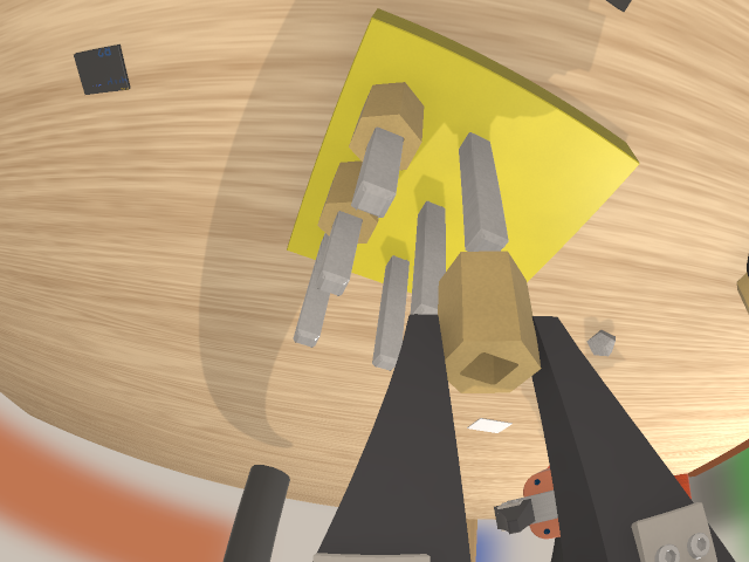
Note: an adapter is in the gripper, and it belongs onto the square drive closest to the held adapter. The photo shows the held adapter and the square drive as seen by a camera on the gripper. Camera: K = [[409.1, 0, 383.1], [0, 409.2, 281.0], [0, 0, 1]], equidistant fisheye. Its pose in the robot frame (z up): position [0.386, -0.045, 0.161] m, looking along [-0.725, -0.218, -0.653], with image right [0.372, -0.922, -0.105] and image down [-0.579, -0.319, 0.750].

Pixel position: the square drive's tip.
(487, 249)
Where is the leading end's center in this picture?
(482, 280)
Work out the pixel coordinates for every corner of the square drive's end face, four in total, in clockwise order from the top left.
(482, 235), (506, 245), (491, 262), (468, 253)
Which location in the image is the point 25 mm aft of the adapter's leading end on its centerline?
(488, 357)
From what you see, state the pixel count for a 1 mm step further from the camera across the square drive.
2.5
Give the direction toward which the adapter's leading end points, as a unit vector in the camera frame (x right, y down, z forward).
[0.12, -0.69, 0.71]
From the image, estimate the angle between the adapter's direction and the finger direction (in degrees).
7.3°
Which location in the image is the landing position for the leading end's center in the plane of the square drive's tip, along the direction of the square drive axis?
(480, 252)
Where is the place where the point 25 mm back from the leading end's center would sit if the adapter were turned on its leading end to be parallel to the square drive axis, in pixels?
(487, 362)
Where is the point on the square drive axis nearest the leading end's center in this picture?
(489, 277)
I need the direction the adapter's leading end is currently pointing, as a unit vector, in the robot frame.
[-0.07, -0.04, -1.00]
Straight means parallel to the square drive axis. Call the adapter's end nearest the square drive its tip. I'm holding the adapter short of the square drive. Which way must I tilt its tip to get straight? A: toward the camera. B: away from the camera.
A
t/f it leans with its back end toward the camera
true
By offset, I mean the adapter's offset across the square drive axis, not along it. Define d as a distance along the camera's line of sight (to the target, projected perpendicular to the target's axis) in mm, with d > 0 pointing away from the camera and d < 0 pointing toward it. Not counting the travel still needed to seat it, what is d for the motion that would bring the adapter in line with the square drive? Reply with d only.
-1
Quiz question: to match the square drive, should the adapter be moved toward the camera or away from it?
Toward it
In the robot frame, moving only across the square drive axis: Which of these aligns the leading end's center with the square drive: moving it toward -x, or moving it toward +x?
+x
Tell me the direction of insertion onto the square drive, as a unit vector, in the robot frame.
[0.00, 0.00, -1.00]
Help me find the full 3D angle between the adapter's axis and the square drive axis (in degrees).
4.7°
